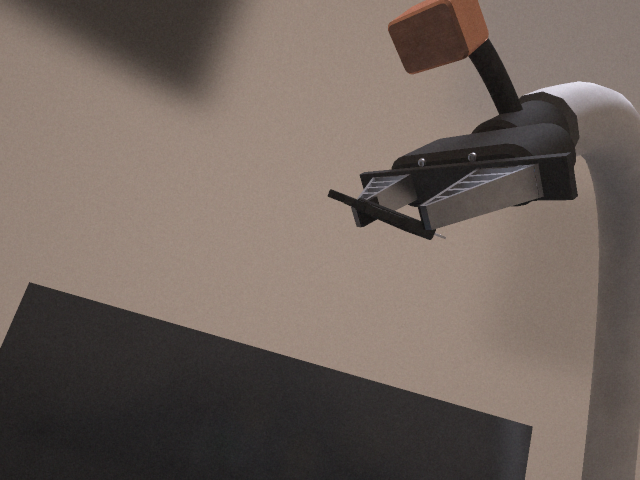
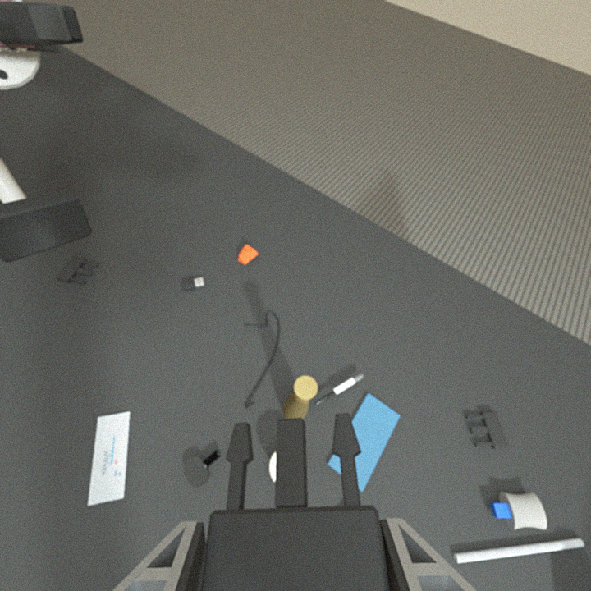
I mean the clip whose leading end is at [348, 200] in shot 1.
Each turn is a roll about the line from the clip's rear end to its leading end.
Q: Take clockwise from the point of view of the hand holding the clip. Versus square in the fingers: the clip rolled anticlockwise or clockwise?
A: Anticlockwise
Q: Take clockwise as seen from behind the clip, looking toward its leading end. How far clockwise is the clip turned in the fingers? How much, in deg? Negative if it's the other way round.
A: -15
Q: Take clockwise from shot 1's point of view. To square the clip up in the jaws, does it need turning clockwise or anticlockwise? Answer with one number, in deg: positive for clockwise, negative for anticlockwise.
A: -15
